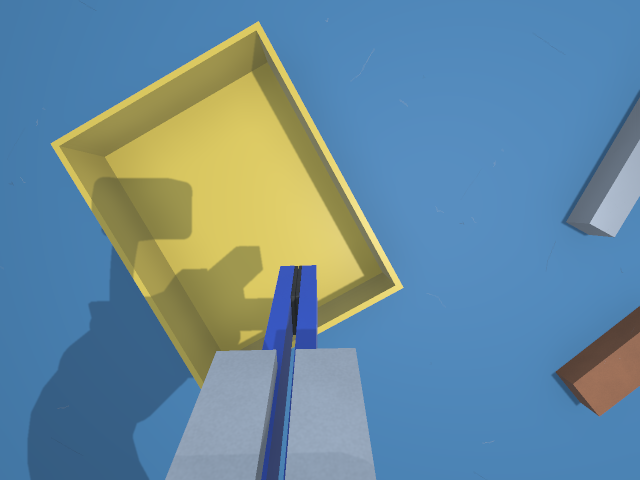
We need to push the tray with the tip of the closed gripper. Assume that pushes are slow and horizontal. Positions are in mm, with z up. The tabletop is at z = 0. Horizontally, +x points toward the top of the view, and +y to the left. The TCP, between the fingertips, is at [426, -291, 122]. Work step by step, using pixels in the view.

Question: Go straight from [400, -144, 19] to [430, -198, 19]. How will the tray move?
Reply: Center of mass: [241, 215]
Path: [112, 287] to [182, 248]
The line of the push goes through the center of mass.
That leaves almost no lever to turn it.
Answer: It slides along with almost no turn.
